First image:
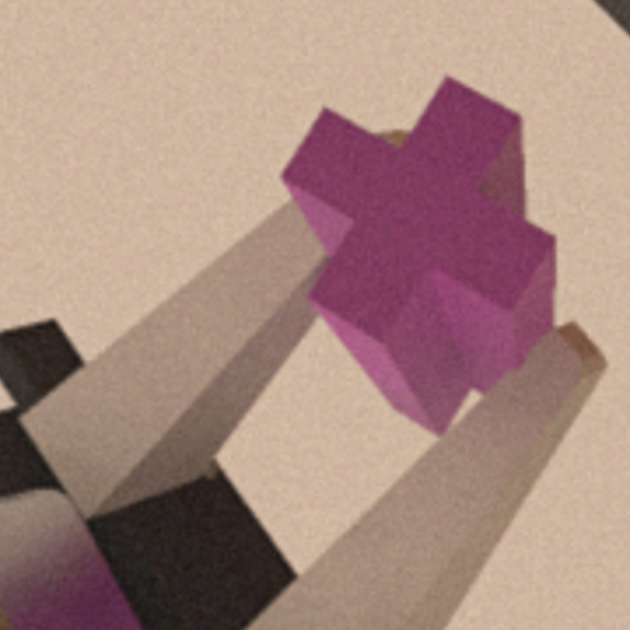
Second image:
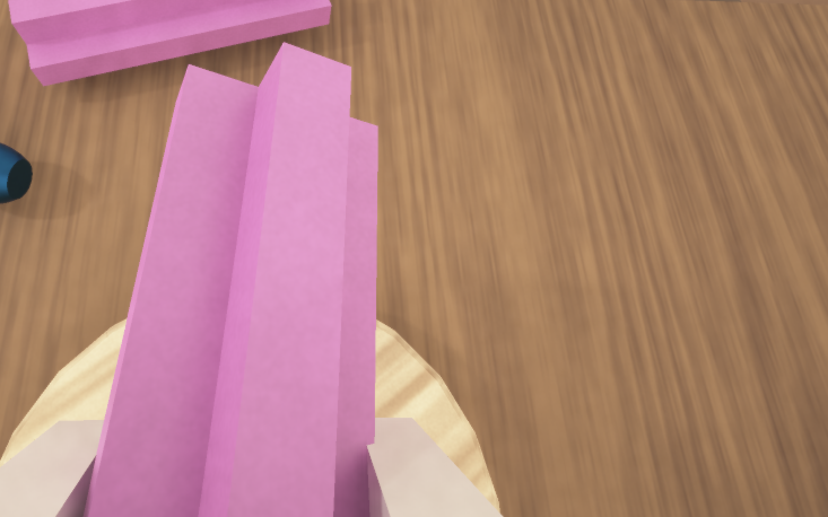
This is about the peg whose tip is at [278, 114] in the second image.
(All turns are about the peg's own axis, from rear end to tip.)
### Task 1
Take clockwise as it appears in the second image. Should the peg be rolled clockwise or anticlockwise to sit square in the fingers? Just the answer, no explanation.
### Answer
Anticlockwise
